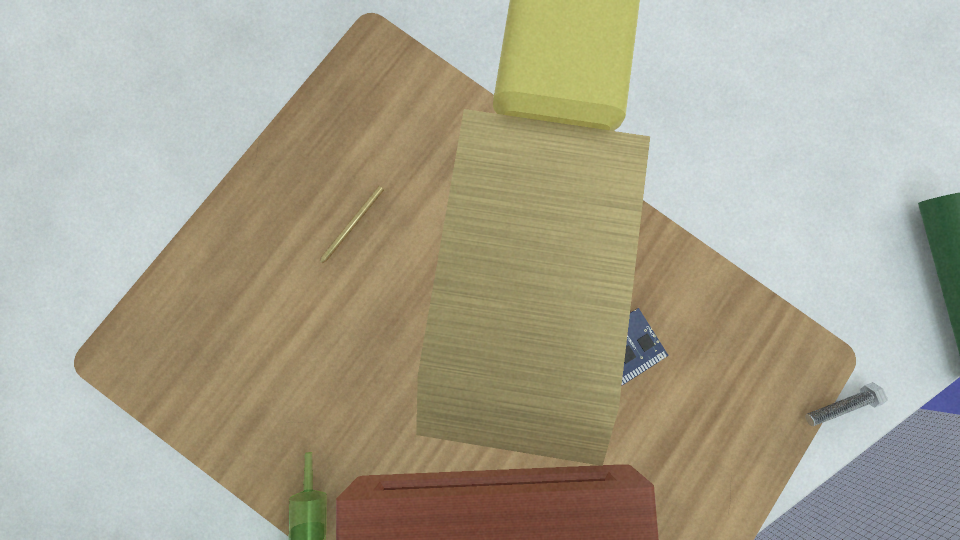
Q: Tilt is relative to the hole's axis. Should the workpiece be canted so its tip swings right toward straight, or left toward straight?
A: Right
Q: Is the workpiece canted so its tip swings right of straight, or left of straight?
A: Left
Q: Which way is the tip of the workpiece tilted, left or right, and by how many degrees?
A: Left, 11 degrees
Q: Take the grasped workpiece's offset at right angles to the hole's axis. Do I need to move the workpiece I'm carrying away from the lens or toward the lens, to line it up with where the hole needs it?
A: I need to move it toward the lens.
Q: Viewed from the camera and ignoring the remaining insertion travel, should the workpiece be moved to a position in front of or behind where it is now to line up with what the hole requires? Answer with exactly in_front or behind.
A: in_front
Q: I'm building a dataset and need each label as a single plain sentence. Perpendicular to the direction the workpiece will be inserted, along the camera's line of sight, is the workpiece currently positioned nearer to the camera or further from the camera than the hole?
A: It is positioned further from the camera.
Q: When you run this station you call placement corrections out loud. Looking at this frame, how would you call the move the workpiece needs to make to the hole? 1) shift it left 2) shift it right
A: 1
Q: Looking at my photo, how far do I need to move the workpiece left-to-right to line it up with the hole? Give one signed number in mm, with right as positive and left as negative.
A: -2.1 mm
